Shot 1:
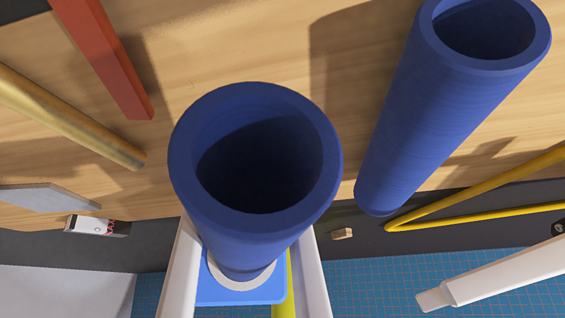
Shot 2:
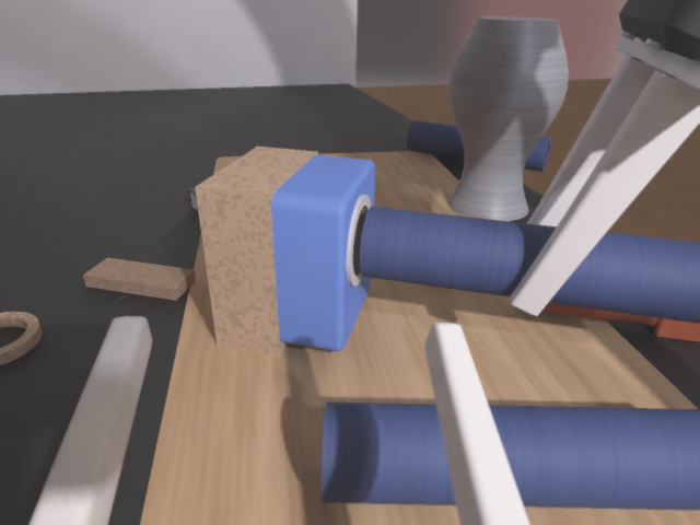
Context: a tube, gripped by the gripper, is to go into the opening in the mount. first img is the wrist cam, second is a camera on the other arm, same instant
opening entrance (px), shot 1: (242, 253)
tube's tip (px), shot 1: (243, 252)
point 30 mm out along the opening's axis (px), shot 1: (244, 244)
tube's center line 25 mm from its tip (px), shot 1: (244, 245)
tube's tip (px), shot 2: (367, 241)
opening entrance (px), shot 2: (361, 240)
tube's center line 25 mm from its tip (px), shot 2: (428, 249)
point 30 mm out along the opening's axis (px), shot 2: (433, 250)
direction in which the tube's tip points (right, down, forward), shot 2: [-0.97, -0.13, 0.20]
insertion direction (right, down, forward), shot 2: [-0.97, -0.13, 0.20]
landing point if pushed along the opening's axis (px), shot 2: (361, 240)
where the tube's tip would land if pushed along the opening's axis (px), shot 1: (242, 253)
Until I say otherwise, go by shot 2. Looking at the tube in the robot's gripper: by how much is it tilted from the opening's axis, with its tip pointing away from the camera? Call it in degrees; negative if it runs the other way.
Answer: 0.0
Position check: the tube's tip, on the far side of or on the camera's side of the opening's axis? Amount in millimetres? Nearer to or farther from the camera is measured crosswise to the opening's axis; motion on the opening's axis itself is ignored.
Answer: camera's side, 0.1 mm
